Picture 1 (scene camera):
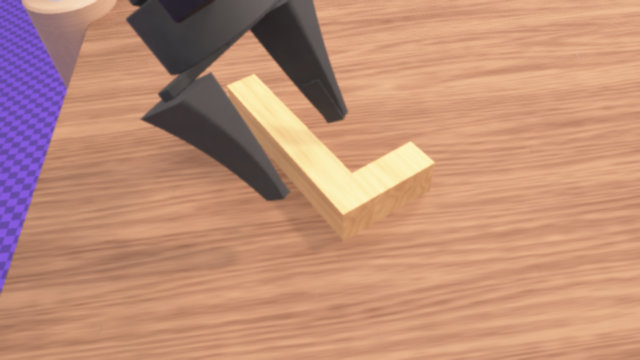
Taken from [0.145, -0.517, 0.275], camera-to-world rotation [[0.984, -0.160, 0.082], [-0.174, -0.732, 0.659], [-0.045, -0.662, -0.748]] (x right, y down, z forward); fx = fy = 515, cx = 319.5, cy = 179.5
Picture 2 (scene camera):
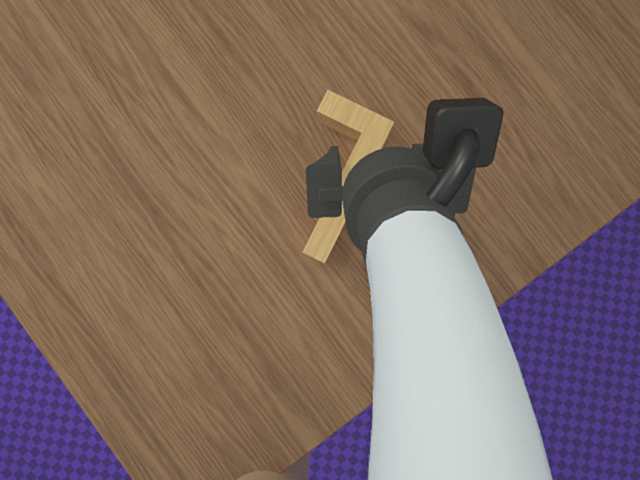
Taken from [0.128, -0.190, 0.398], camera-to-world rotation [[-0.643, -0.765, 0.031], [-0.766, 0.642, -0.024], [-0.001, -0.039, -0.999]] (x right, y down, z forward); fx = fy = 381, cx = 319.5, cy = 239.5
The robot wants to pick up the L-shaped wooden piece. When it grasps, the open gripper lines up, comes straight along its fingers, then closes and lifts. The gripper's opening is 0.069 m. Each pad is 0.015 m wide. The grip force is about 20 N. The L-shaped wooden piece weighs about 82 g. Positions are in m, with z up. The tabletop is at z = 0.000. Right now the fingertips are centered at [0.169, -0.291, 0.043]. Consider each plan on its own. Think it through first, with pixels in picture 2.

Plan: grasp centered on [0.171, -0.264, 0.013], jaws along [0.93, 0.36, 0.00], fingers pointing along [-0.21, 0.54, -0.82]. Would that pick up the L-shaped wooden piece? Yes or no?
Open fingertips: [319, 159] and [378, 191]
Their height above the table: 0.013 m
Way in: clear.
The fingers overlap it by 0.024 m from their tips.
Width at the pads: 0.024 m
Once gripped, the pads press on it head-on.
Weight: about 82 g
Center of mass: [346, 171]
The pads can hold that.
Answer: Yes

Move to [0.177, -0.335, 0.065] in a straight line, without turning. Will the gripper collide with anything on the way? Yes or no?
Path of the gripper's tip: [374, 152] to [409, 106]
Height above the table: 0.043 m to 0.065 m
Nothing is in the way.
Answer: No

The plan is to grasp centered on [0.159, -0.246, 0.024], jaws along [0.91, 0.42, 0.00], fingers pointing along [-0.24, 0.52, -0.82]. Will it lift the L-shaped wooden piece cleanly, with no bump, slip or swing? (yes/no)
Open fingertips: [311, 179] and [375, 209]
Their height above the table: 0.024 m
Way in: clear.
The fingers overlap it by 0.010 m from their tips.
Width at the pads: 0.023 m
Once gripped, the pads press on it head-on.
Weight: about 82 g
Center of mass: [346, 171]
The pads can hold that.
Answer: yes

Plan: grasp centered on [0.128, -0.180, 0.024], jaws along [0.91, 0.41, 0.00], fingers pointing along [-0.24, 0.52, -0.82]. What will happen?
Open fingertips: [280, 246] and [343, 276]
Their height above the table: 0.024 m
Way in: clear.
The fingers overlap it by 0.010 m from their tips.
Width at the pads: 0.023 m
Once gripped, the pads press on it head-on.
Weight: about 82 g
Center of mass: [346, 171]
The pads can hold that.
Answer: It's held firmly, and lifts cleanly.

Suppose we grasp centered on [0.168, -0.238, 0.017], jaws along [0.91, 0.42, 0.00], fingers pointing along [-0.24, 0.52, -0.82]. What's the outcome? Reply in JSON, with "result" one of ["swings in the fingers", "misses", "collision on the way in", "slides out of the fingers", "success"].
Open fingertips: [299, 179] and [361, 208]
Their height above the table: 0.017 m
Way in: clear.
The fingers overlap it by 0.019 m from their tips.
Width at the pads: 0.025 m
Once gripped, the pads press on it head-on.
Weight: about 82 g
Center of mass: [346, 171]
The pads can hold that.
Answer: {"result": "success"}

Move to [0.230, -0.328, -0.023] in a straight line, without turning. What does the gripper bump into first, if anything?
Path of the gripper's tip: [374, 152] to [355, 105]
Height above the table: 0.043 m to -0.023 m
After 0.046 m, a finger hits the L-shaped wooden piece at [331, 122].
Answer: The L-shaped wooden piece
